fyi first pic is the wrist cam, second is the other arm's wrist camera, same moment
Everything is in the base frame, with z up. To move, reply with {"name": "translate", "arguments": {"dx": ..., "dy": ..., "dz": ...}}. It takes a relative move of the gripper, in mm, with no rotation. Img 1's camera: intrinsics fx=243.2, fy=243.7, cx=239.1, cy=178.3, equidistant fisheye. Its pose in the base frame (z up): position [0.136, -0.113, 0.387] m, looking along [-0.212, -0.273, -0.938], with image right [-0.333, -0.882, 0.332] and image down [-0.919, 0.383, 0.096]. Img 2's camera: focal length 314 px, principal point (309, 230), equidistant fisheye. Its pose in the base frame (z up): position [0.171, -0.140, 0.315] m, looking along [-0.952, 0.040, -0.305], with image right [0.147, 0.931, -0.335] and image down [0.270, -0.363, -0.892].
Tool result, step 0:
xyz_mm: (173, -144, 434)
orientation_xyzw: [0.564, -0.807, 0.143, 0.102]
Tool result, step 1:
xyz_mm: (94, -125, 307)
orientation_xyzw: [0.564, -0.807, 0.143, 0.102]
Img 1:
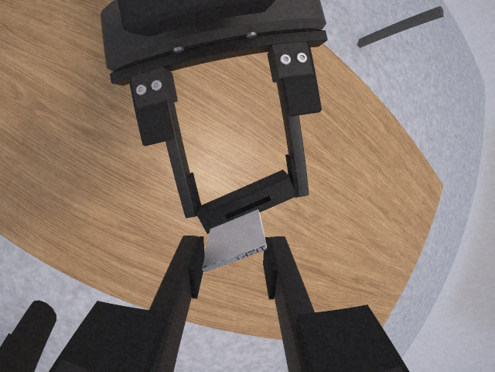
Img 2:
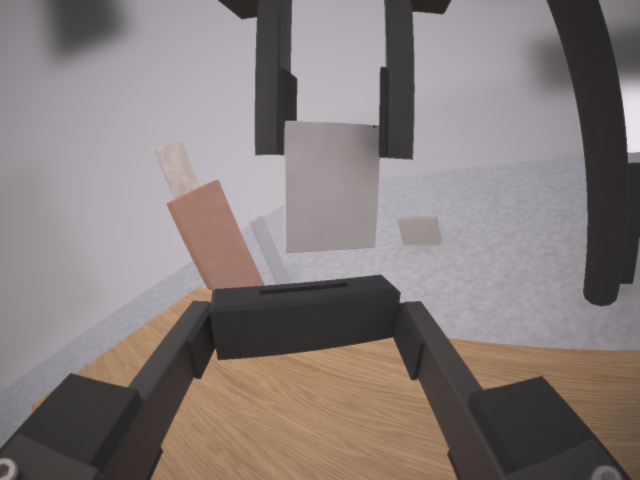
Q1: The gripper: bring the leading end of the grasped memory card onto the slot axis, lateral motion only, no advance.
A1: {"name": "translate", "arguments": {"dx": 0, "dy": -6, "dz": 2}}
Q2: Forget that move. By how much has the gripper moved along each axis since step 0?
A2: (-79, 19, -127)
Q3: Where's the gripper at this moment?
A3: (94, -125, 307)
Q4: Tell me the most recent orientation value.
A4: [0.564, -0.807, 0.143, 0.102]
